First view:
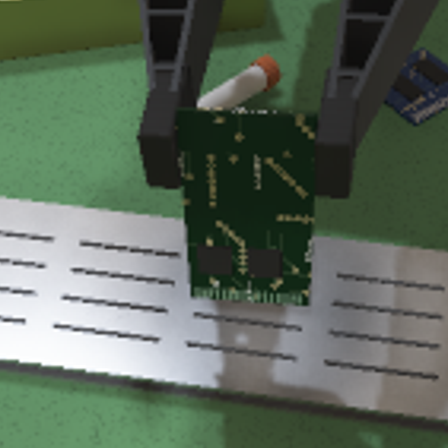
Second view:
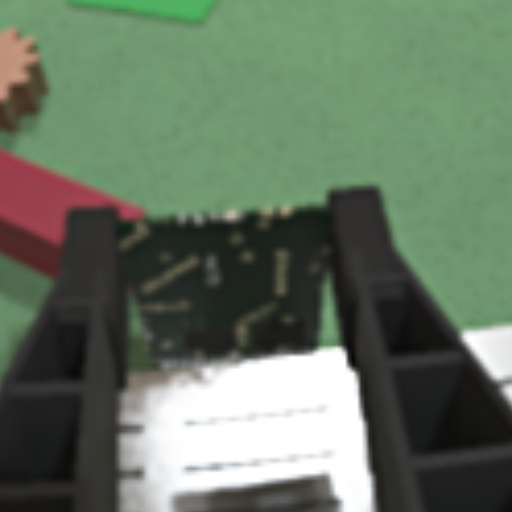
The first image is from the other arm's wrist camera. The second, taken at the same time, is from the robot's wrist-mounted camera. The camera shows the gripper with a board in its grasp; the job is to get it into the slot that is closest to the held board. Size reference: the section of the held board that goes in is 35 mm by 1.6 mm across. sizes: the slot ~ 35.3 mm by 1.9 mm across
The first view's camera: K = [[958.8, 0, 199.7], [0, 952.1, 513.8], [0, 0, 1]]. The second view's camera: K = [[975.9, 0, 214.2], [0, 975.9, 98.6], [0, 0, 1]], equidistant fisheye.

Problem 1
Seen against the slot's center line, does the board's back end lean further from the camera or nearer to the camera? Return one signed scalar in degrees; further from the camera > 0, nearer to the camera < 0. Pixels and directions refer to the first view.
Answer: 10

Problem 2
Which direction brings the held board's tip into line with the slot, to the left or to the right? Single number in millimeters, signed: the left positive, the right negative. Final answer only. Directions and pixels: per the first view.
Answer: 2

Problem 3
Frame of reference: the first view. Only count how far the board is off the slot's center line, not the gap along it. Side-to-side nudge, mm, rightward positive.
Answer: -2 mm
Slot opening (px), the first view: (241, 351)
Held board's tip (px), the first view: (250, 300)
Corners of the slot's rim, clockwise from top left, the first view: (186, 341), (297, 356), (296, 360), (185, 345)
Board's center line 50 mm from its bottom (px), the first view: (246, 142)
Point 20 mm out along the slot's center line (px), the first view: (242, 309)
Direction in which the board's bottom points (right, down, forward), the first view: [0.06, 0.62, 0.78]
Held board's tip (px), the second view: (235, 361)
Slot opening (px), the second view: (256, 416)
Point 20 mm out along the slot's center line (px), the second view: (247, 370)
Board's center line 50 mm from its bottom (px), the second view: (226, 242)
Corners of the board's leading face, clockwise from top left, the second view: (152, 363), (317, 351), (317, 357), (152, 370)
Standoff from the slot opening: 24 mm
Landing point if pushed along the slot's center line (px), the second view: (247, 417)
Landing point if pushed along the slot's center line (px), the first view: (247, 351)

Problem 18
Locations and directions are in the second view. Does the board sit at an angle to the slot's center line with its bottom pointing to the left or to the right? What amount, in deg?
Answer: Left, 3 degrees

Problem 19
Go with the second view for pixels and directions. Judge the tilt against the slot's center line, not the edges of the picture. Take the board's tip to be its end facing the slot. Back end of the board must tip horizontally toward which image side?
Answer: Left
